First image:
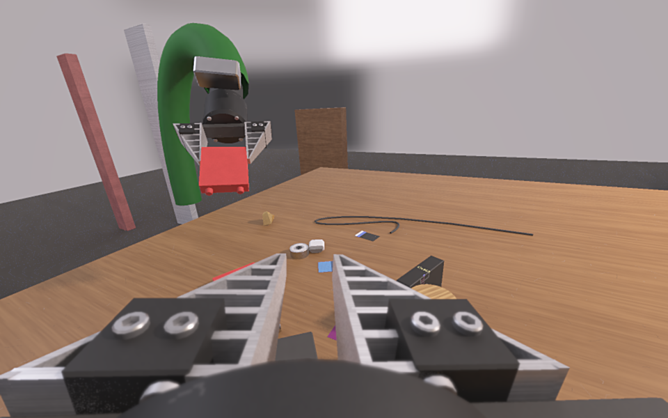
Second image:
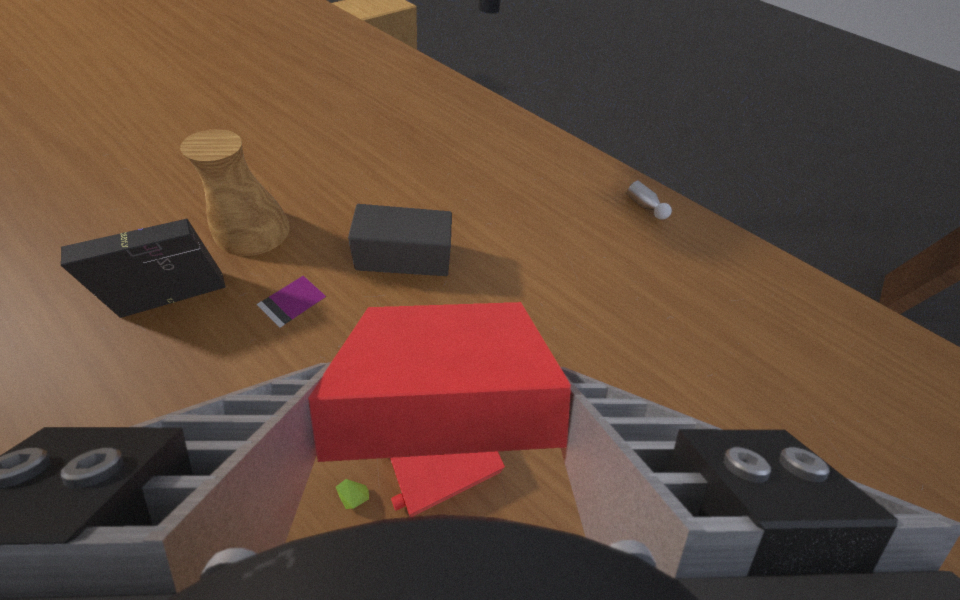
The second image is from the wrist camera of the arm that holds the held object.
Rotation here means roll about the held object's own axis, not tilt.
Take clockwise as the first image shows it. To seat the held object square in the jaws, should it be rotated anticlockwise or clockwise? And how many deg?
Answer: 4 degrees anticlockwise
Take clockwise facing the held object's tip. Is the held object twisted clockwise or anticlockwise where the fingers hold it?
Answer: Clockwise
